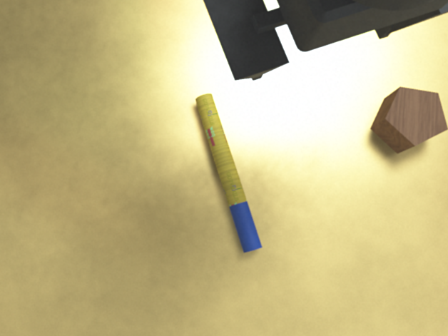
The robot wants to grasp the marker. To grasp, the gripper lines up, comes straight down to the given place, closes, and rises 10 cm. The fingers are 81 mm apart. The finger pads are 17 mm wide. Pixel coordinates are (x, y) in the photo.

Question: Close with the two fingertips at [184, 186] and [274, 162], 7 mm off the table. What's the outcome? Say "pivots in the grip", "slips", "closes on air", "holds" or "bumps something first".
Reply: holds
